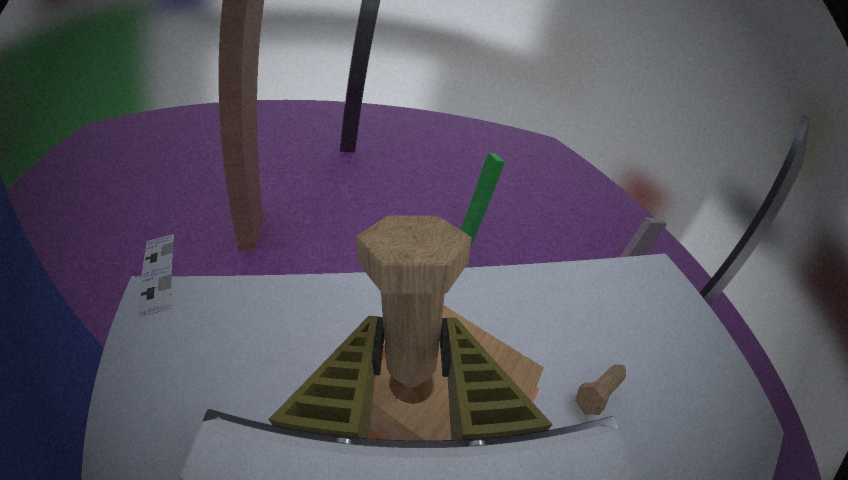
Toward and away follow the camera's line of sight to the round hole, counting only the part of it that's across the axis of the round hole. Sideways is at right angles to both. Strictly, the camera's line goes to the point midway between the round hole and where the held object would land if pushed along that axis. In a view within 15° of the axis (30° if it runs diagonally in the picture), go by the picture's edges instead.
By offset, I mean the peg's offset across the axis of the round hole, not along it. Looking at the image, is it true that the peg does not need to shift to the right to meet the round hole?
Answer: No

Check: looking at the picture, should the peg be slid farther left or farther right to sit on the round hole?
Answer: Farther right

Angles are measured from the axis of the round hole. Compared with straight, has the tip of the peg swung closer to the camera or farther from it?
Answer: closer

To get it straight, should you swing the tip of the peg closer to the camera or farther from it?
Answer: farther

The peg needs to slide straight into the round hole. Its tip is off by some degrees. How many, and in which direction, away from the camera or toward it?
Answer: 5 degrees, toward the camera.

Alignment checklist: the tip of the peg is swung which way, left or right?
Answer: right

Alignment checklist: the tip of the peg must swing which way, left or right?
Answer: left

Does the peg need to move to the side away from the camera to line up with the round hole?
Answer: Yes

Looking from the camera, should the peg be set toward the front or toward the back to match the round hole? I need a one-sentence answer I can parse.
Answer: It should be set toward the back.
